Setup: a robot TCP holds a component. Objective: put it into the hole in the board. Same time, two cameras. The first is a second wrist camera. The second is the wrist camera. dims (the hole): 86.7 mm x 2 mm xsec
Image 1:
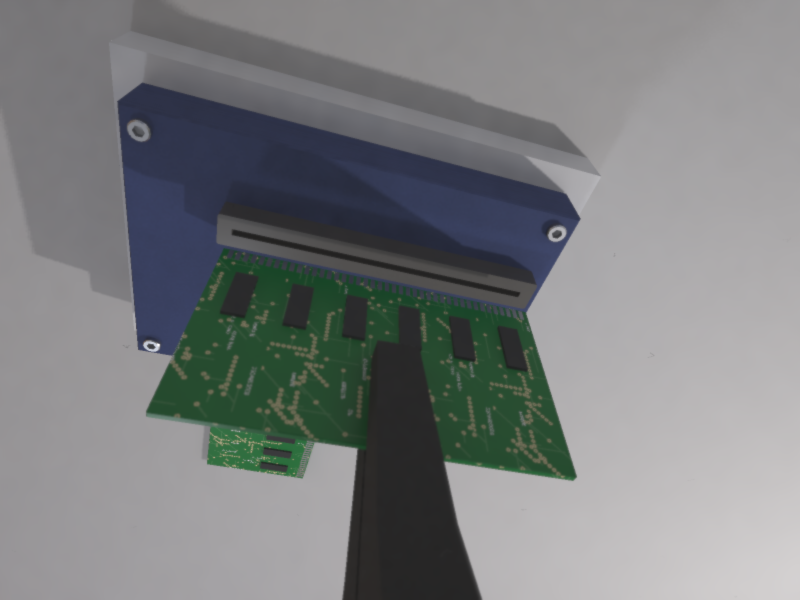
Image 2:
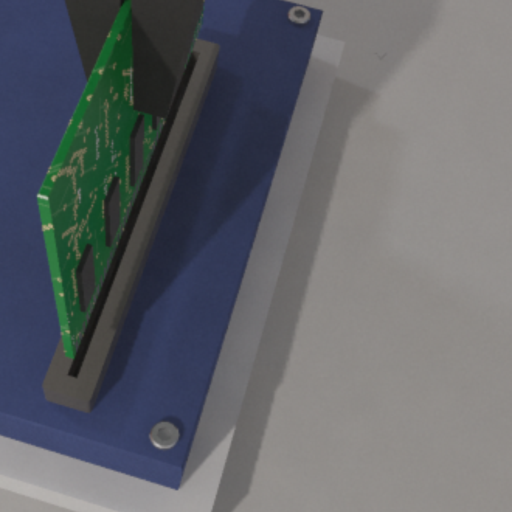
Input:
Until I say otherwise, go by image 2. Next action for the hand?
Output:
It's lined up and straight, so guide it straight in.
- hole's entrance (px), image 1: (383, 265)
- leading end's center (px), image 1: (382, 283)
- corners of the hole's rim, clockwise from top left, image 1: (237, 230), (515, 291), (513, 296), (237, 236)
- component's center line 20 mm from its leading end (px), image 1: (380, 333)
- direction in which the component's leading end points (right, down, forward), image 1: [-0.01, -0.64, 0.77]
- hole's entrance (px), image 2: (140, 198)
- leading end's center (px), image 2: (140, 174)
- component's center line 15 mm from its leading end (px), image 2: (141, 128)
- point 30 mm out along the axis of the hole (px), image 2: (142, 106)
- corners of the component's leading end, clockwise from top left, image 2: (192, 29), (199, 31), (77, 349), (69, 347)
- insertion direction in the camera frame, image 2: [-0.05, 0.41, 0.91]
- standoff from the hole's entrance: 8.8 mm
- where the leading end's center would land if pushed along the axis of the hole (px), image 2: (140, 198)
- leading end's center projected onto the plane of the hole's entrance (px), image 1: (383, 265)
